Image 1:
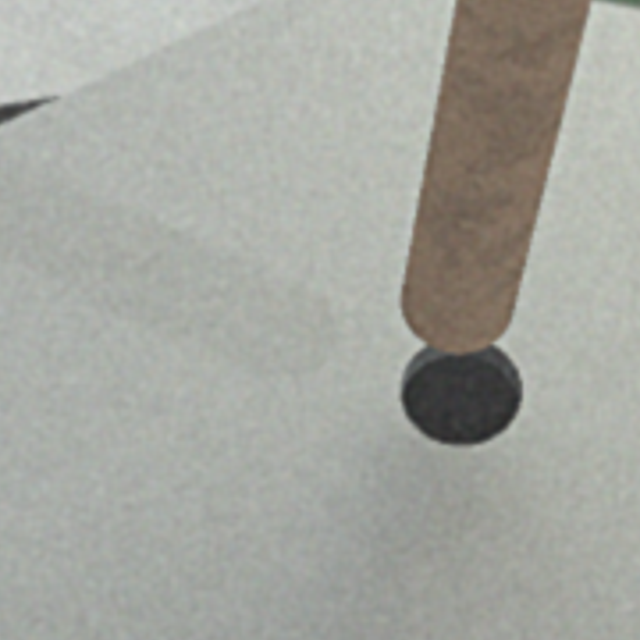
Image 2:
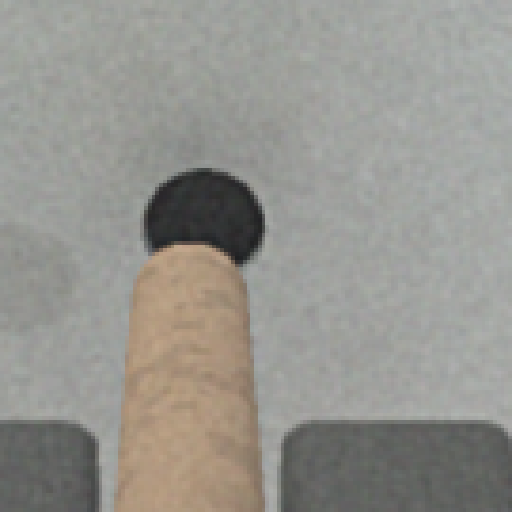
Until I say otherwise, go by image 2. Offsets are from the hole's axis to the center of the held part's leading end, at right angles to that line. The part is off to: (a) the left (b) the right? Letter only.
a

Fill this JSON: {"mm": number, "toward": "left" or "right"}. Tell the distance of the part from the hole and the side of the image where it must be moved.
{"mm": 0.6, "toward": "right"}

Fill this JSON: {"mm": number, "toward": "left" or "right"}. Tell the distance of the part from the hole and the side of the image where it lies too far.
{"mm": 0.6, "toward": "left"}

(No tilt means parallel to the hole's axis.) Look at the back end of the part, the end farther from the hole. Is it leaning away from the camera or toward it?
Toward it

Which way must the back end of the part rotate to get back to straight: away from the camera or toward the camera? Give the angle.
Away from the camera, 3.1°

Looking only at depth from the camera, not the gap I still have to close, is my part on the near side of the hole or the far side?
It's on the far side.

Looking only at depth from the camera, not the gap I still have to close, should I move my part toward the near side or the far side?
Toward the near side.
